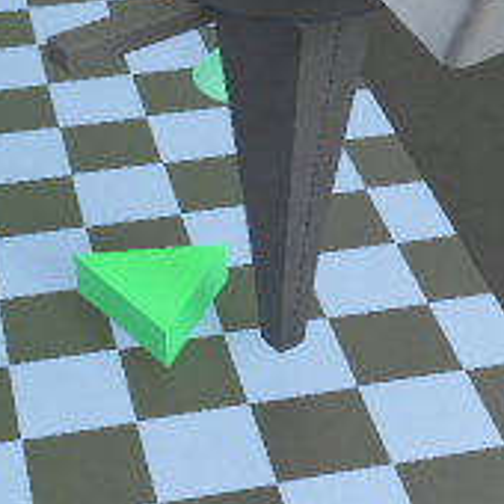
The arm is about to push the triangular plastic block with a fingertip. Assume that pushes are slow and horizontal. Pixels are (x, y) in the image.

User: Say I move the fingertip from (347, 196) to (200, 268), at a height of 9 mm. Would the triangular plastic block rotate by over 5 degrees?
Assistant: No
